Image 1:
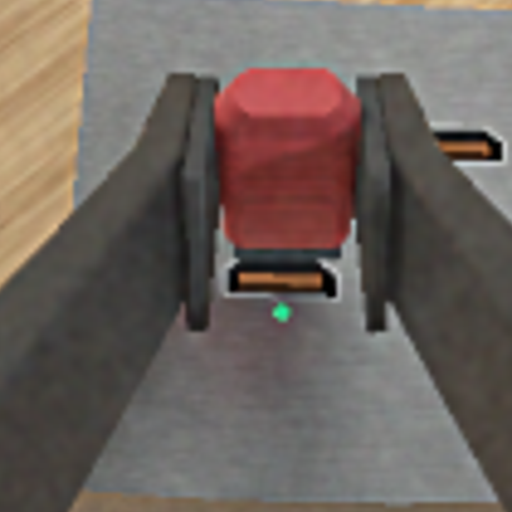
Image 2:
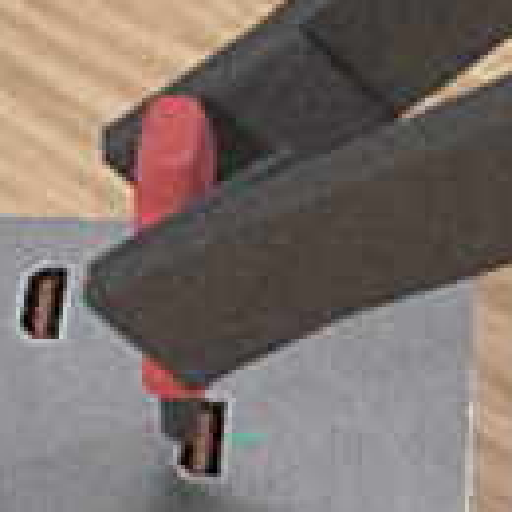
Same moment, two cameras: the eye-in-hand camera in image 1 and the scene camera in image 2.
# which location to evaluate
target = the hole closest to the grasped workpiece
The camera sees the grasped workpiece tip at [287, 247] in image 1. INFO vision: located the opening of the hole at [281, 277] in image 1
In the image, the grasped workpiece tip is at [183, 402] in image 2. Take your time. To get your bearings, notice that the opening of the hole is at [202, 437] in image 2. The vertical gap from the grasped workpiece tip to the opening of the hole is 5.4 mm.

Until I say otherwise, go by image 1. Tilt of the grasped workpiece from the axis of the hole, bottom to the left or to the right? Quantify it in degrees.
7 degrees right

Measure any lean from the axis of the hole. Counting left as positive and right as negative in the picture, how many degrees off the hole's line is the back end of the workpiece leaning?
7°

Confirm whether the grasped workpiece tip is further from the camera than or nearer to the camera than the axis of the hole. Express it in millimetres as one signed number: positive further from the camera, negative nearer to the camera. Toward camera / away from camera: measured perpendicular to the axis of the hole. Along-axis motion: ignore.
+2

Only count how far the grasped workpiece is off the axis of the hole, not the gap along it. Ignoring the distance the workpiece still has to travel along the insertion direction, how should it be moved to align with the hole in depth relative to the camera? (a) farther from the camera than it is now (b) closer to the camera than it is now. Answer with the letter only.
b

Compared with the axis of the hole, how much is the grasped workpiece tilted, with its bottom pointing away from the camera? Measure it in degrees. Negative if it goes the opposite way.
+2

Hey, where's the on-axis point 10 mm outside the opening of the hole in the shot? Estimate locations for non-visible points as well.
[290, 249]

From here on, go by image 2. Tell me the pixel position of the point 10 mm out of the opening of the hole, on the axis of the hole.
[200, 374]

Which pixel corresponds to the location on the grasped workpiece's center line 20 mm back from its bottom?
[178, 285]

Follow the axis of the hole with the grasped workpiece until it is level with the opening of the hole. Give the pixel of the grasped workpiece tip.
[184, 436]

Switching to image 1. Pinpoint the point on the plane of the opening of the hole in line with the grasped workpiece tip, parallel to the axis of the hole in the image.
[282, 262]
